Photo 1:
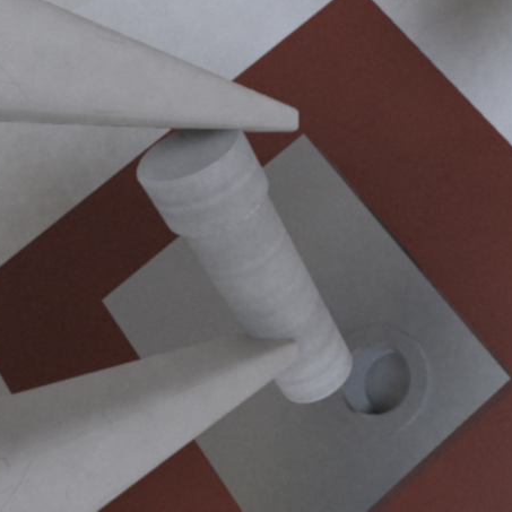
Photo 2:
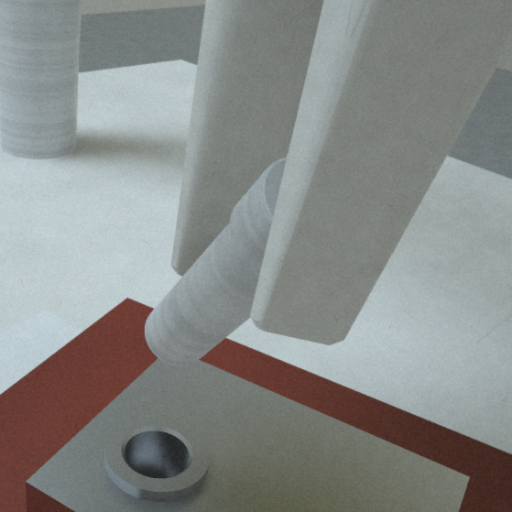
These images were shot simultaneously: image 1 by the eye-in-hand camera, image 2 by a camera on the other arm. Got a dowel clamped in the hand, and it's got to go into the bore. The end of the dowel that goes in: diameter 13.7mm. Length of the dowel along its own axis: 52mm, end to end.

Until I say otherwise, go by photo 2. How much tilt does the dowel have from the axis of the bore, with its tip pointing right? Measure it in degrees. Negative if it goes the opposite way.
-18.5
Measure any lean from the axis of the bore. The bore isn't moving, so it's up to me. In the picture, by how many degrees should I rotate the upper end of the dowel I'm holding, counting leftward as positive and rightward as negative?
18.5°
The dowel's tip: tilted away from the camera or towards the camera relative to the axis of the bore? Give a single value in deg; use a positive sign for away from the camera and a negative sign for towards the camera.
30.0
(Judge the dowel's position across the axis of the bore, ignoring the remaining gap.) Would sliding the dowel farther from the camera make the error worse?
Yes
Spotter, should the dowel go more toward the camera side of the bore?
Yes
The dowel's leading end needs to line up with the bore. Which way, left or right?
Left
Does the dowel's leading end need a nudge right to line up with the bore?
No
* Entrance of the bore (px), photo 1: [374, 380]
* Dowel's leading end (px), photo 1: [316, 371]
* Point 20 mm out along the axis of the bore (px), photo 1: [345, 374]
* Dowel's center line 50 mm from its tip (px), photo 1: [194, 158]
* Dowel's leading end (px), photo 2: [176, 334]
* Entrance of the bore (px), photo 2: [157, 451]
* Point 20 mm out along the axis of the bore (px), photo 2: [164, 384]
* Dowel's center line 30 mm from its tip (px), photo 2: [242, 270]
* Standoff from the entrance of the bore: 33.0 mm
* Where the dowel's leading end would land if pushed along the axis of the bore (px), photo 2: [161, 449]
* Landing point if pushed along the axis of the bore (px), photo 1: [369, 380]
